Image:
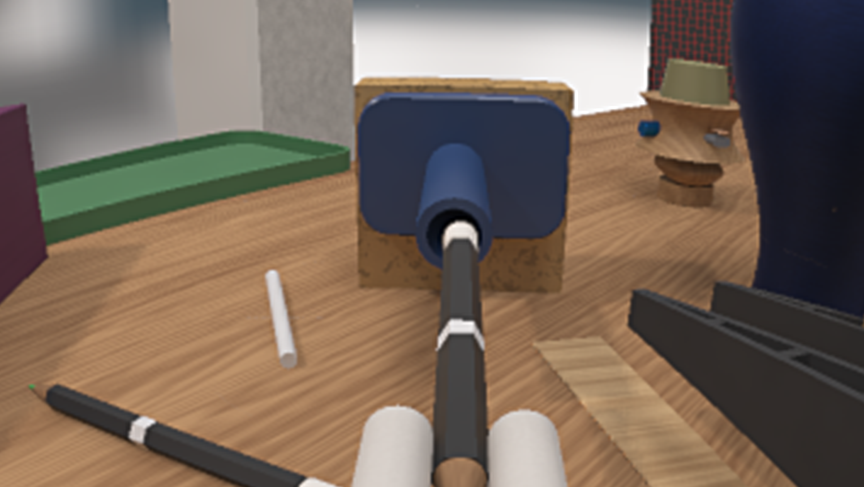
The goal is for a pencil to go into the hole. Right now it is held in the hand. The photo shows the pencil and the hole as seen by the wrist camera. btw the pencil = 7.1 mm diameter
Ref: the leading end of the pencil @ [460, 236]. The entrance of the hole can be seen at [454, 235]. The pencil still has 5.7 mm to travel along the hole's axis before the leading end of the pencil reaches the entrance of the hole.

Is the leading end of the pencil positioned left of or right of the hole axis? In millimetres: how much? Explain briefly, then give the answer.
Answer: Leading end at [460, 236], hole at [454, 235]
Gap along the axis ≈ 5.7 mm
Pushed straight in, it lands at [460, 229]
Its miss has a component of 6.4 px right
Scale that way ≈ 4.44 px/mm
Offset = 6.4 / 4.44 = 1.4 mm
Answer: Right, 1.4 mm

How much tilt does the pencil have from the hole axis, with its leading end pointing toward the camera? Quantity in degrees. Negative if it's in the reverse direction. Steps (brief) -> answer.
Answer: Leading end at [460, 236]
50 mm back along its center line: [460, 330]
If it were straight, that would be at [460, 330]
The difference has a component of 0.0 px away from the camera
At about 5.72 px/mm, that's 0.0 / 5.72 = 0.0 mm
Its rear end leans asin(0.0 / 50) = 0° that way
Answer: 0

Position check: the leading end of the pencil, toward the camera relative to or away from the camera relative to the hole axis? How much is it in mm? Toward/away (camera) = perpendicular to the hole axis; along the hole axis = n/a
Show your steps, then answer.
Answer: Leading end at [460, 236], hole at [454, 235]
Gap along the axis ≈ 5.7 mm
Pushed straight in, it lands at [460, 229]
Its miss has a component of 5.8 px toward the camera
Scale that way ≈ 4.22 px/mm
Offset = 5.8 / 4.22 = 1.4 mm
Answer: Toward, 1.4 mm

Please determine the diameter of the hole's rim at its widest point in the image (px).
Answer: 56 px

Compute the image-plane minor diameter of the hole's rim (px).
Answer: 53 px

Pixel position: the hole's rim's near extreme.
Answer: [454, 208]

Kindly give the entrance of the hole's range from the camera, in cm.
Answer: 17.8 cm

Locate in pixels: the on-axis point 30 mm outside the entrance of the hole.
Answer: [453, 281]

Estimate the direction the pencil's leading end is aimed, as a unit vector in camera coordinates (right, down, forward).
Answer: [0.09, -0.49, 0.87]

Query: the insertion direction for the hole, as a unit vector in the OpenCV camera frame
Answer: [0.09, -0.49, 0.87]
